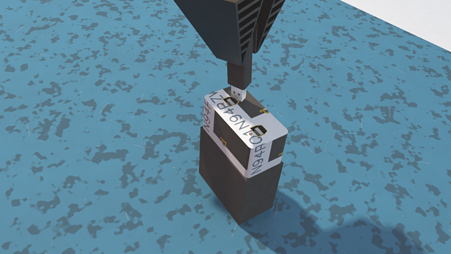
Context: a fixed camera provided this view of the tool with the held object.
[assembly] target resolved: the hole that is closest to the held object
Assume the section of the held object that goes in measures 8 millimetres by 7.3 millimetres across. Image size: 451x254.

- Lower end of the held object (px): x=239, y=96
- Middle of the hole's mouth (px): x=231, y=100
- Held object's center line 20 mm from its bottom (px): x=239, y=73
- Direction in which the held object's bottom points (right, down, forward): [0.03, 0.65, 0.76]
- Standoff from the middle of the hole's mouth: 3.5 mm
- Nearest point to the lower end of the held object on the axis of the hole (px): x=231, y=96
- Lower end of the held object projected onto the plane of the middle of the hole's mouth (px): x=239, y=100
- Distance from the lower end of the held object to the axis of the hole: 5.4 mm
